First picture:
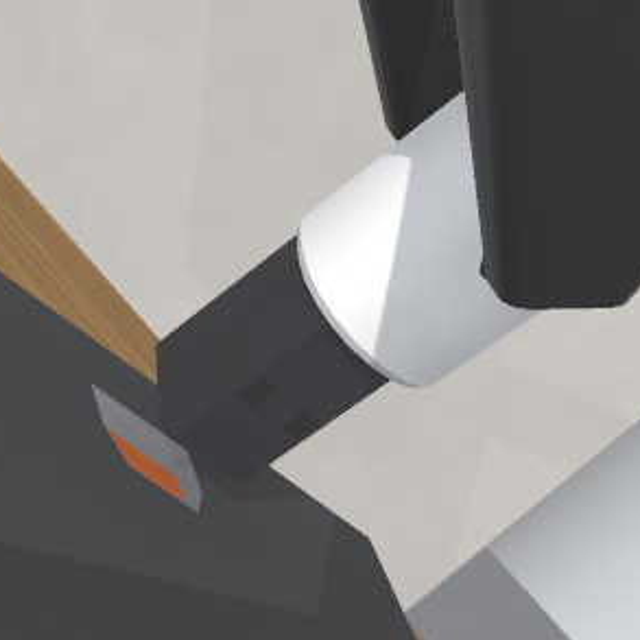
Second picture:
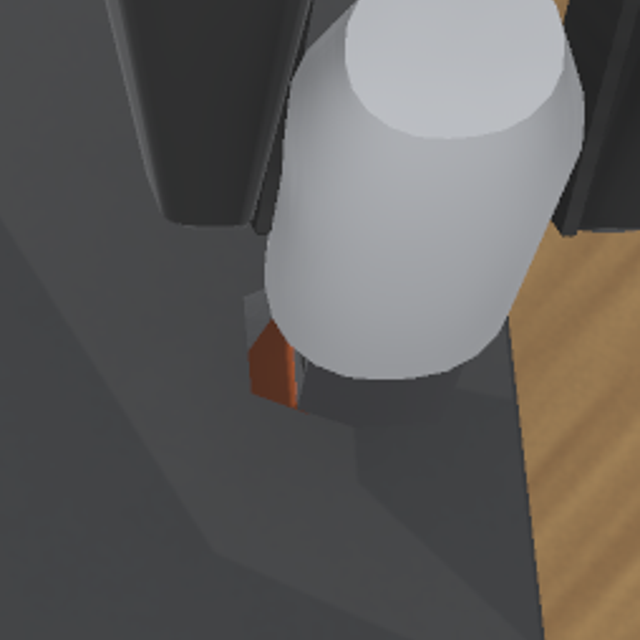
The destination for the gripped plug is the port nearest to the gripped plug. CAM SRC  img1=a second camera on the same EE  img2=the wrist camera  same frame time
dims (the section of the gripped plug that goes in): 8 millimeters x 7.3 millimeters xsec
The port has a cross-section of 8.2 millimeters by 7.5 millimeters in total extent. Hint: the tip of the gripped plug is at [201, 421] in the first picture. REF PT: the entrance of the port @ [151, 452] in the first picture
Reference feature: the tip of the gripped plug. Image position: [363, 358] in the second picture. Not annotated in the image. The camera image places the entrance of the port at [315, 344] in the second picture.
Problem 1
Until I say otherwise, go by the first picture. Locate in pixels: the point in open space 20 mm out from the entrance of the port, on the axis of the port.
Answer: [409, 210]
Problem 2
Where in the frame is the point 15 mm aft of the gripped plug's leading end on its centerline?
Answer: [404, 272]
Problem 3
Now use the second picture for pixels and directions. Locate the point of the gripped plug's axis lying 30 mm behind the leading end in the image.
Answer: [433, 116]
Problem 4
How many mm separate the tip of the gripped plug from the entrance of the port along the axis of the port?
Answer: 3 mm
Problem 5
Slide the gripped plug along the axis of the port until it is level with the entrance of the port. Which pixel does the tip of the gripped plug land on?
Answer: [348, 376]
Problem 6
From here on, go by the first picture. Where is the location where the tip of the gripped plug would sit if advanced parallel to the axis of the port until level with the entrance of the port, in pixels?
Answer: [168, 452]
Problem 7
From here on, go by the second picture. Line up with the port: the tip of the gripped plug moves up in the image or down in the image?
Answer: up
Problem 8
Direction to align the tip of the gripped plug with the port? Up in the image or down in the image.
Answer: up
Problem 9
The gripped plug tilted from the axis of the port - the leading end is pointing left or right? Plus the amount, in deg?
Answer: right, 11°
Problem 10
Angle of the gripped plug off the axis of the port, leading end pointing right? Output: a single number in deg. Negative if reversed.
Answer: 11
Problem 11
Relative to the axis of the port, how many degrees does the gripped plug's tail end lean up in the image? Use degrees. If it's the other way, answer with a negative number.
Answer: 0
